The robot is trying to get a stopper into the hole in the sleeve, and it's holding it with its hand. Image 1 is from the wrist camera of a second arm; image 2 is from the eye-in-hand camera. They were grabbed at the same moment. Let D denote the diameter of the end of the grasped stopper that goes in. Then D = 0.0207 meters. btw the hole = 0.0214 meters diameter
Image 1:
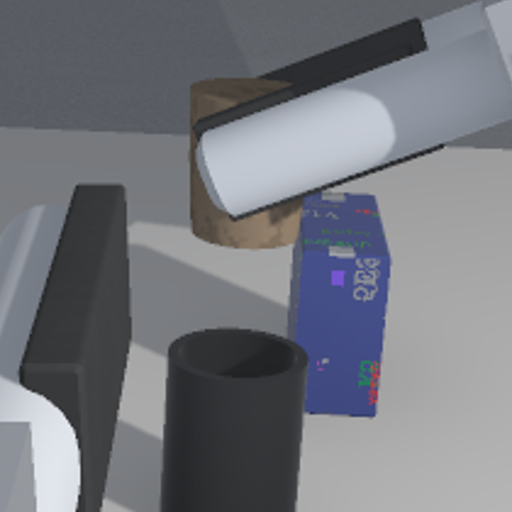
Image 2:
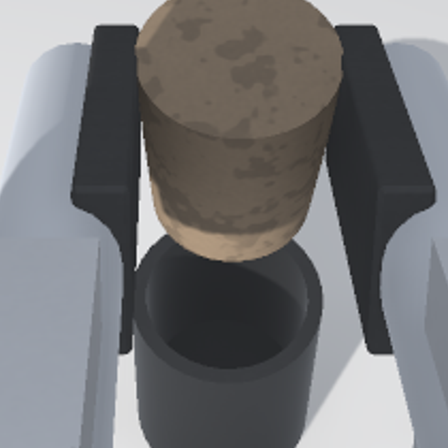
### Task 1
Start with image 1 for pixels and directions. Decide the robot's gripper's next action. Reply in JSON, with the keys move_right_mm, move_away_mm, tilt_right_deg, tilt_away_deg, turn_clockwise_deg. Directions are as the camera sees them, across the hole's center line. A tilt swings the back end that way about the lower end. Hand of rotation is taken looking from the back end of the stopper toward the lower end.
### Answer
{"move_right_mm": 0.3, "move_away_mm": -0.1, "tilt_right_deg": 0, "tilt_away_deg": 0, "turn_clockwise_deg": 0}
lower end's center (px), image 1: (244, 232)
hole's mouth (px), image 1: (238, 354)
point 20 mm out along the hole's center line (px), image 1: (245, 249)
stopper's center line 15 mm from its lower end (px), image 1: (250, 149)
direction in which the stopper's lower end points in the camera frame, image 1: [-0.07, 0.95, 0.30]
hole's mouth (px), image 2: (226, 295)
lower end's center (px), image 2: (231, 193)
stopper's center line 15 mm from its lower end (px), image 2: (235, 116)
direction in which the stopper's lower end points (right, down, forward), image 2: [0.00, 0.64, 0.77]
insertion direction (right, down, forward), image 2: [0.01, 0.64, 0.77]
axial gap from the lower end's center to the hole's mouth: 23.1 mm
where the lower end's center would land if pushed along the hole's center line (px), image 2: (226, 293)
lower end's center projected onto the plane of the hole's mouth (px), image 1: (236, 353)
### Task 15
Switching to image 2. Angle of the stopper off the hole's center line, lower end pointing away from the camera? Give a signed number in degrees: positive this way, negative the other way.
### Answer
0
